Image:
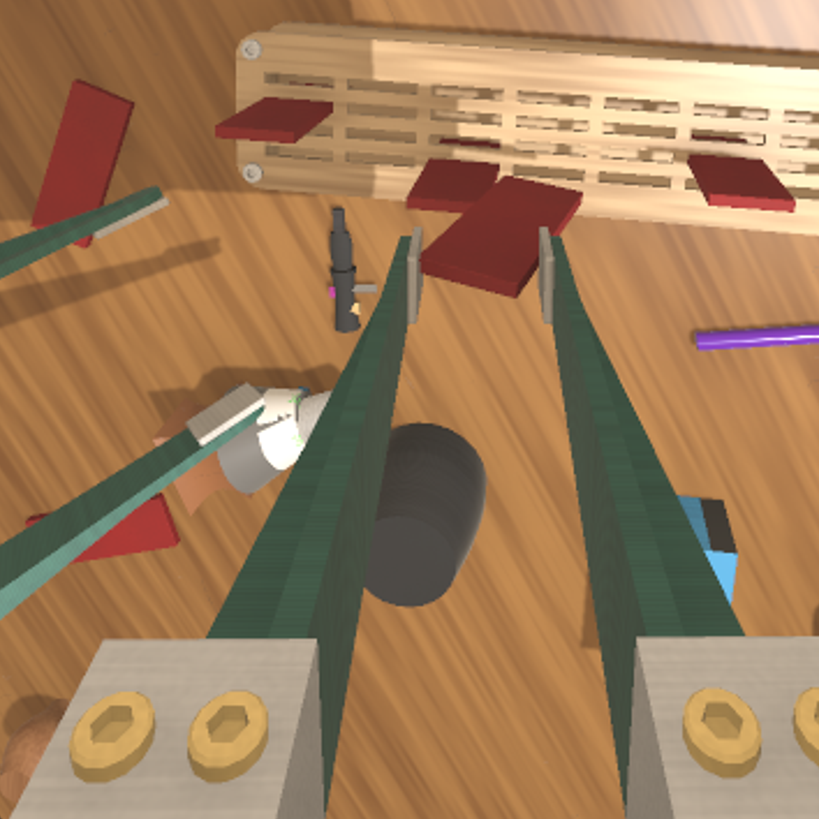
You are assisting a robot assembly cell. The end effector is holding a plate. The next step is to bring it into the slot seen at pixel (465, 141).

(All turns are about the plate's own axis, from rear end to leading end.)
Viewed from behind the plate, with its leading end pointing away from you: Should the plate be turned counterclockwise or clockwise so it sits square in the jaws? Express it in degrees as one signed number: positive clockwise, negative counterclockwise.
-6
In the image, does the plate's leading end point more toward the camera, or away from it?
Away
